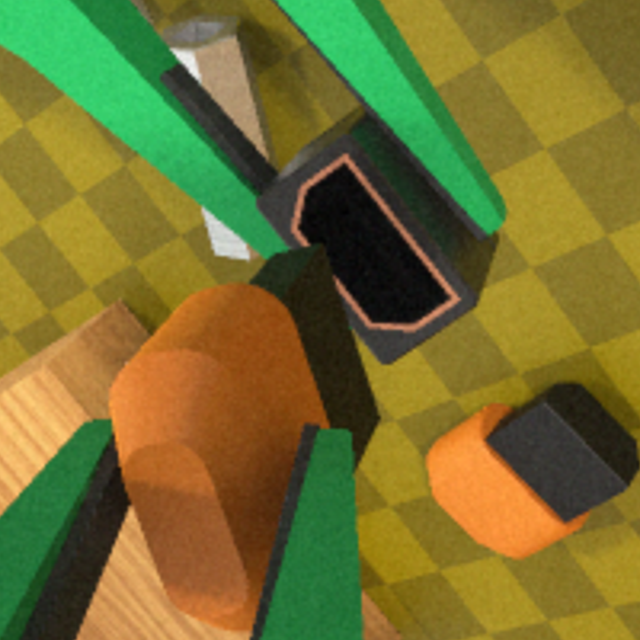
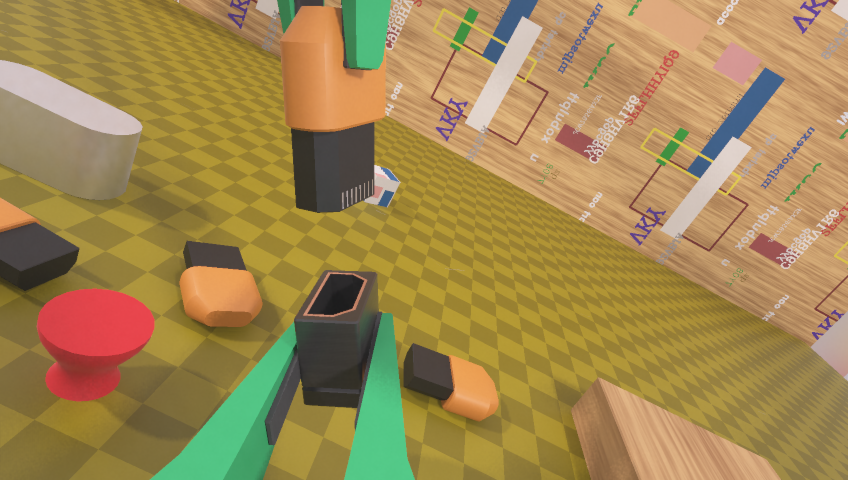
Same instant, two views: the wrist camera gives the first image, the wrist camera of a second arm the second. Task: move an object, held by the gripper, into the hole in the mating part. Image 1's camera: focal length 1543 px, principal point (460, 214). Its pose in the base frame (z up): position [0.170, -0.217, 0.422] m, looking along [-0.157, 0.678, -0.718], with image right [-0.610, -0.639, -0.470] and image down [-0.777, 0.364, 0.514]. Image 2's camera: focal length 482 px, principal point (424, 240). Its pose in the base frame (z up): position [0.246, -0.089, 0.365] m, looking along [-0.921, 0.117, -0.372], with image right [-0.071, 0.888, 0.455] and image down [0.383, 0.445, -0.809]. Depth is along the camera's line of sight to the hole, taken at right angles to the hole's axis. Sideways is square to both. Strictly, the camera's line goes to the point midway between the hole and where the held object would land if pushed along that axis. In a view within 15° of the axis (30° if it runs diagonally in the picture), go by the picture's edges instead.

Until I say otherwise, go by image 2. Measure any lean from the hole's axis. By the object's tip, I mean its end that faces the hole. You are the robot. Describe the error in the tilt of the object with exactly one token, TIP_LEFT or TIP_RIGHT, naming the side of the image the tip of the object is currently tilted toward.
TIP_LEFT
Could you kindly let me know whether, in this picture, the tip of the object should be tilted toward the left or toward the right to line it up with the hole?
The tip should be tilted toward the right.
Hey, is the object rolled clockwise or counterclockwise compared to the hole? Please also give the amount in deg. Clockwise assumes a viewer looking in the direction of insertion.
clockwise, 21°
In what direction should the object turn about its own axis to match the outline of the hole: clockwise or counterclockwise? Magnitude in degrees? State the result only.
counterclockwise, 21°
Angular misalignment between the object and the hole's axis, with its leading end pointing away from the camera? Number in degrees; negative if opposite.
+1
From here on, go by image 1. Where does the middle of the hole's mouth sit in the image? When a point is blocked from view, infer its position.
(366, 253)
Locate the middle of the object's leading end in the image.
(311, 340)
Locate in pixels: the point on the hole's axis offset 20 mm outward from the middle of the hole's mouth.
(330, 314)
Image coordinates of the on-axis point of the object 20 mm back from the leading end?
(254, 427)
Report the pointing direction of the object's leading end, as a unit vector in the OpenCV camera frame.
[0.16, -0.31, 0.94]
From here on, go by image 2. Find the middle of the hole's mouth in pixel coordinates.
(339, 293)
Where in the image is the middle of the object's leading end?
(340, 199)
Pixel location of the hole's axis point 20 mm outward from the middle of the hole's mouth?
(333, 214)
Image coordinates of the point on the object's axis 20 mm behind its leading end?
(338, 107)
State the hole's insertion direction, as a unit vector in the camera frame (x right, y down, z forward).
[0.00, 0.92, 0.38]
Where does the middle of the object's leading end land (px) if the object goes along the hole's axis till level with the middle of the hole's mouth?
(347, 292)
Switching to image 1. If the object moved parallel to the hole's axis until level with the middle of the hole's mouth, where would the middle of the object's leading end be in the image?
(355, 264)
